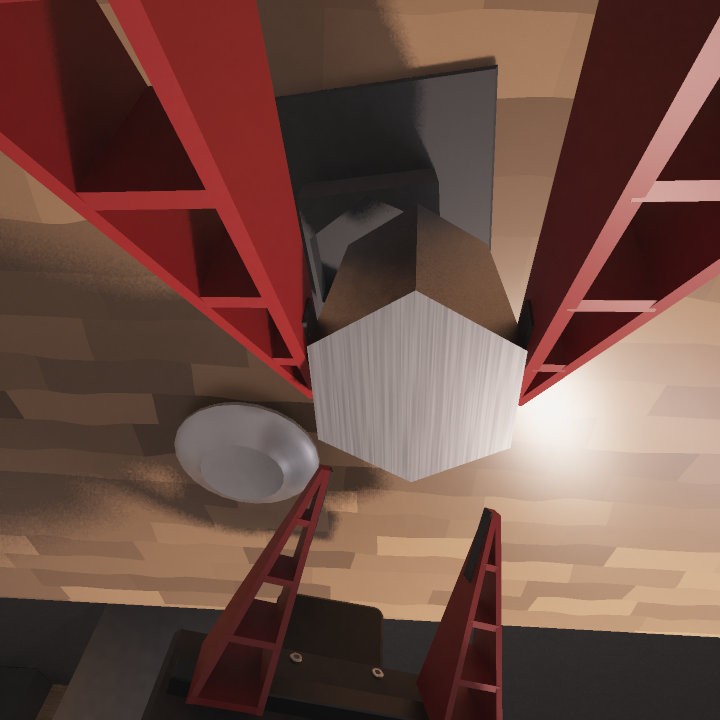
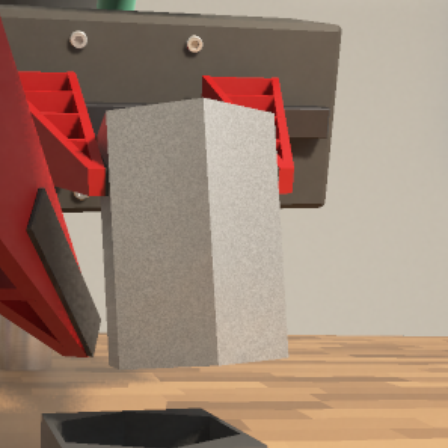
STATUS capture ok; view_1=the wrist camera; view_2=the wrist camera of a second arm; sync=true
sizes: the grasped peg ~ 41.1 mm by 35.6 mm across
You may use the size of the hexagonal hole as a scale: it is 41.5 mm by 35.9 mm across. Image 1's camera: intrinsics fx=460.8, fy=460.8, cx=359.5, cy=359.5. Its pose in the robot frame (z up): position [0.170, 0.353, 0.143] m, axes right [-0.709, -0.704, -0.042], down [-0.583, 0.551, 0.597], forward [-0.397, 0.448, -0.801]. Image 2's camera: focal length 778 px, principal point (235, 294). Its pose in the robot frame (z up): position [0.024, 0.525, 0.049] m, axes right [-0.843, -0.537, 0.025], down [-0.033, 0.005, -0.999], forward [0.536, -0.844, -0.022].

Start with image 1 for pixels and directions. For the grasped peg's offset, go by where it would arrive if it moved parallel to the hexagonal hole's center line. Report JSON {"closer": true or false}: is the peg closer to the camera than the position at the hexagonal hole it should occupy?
{"closer": true}

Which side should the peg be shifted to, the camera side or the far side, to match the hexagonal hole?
The far side, 1.2 mm.

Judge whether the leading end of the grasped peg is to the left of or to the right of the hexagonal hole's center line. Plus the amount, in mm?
11.2 mm right

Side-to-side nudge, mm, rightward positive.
-11.2 mm

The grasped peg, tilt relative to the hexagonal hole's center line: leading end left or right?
Right

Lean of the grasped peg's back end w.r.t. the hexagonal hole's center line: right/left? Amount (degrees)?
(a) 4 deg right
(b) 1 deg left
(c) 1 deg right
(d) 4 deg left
d

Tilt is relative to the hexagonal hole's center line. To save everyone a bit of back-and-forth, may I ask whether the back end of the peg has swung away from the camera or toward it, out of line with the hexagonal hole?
Toward

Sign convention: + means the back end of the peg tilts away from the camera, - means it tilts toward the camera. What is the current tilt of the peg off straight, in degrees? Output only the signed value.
-4

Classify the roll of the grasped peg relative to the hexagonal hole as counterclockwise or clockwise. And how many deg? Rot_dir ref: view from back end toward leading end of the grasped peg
5 deg clockwise

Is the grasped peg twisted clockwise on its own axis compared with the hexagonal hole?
Yes
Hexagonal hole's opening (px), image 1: (375, 265)
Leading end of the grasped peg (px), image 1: (415, 281)
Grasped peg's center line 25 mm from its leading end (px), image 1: (414, 325)
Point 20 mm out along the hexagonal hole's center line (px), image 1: (374, 298)
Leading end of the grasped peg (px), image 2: (196, 361)
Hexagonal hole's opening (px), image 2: (144, 428)
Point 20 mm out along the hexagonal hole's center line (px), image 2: (147, 334)
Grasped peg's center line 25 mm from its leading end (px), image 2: (189, 247)
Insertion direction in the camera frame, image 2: [-0.03, 1.00, 0.02]
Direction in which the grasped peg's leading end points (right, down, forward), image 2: [0.06, 1.00, -0.03]
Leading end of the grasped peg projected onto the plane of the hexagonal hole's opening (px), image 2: (194, 425)
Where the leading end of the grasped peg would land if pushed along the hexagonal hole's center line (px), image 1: (413, 260)

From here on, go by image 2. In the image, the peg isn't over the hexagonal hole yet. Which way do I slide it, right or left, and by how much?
Left, 10.7 mm
